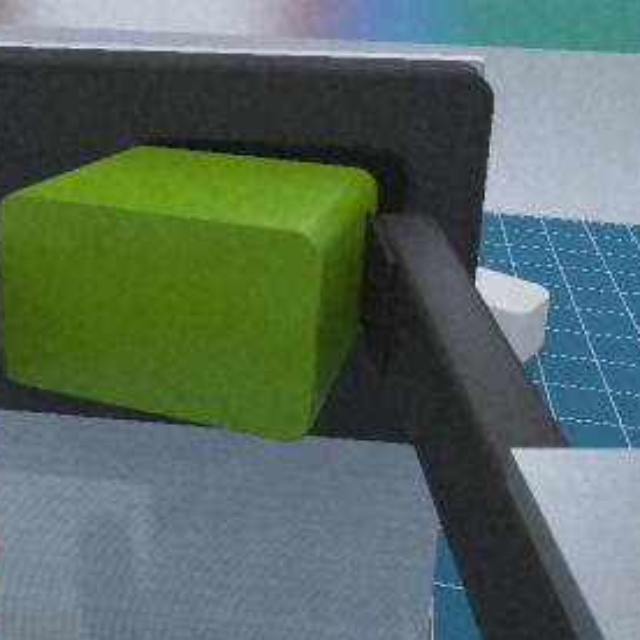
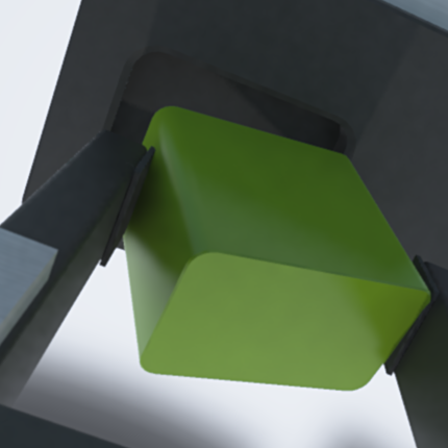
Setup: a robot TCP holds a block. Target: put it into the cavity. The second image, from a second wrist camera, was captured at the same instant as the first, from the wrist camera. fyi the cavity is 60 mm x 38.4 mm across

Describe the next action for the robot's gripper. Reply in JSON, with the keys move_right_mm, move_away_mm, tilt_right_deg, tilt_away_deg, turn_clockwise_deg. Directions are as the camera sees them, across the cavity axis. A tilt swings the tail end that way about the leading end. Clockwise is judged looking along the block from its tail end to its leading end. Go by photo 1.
{"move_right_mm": 4.8, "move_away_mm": 2.7, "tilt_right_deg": 14, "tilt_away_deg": 6, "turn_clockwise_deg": 0}
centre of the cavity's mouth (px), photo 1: [265, 234]
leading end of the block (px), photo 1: [242, 233]
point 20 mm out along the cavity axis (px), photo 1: [260, 273]
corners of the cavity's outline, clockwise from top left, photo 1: [130, 144], [411, 157], [398, 321], [132, 303]
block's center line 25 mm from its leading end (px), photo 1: [202, 266]
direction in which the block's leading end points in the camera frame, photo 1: [0.36, -0.14, 0.92]
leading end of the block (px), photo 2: [237, 184]
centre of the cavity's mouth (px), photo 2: [225, 156]
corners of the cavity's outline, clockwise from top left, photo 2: [139, 44], [357, 132], [297, 249], [93, 180]
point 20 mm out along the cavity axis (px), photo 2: [228, 187]
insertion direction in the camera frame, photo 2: [-0.09, -0.46, 0.88]
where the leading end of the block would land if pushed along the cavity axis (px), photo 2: [236, 172]
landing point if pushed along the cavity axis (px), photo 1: [245, 219]
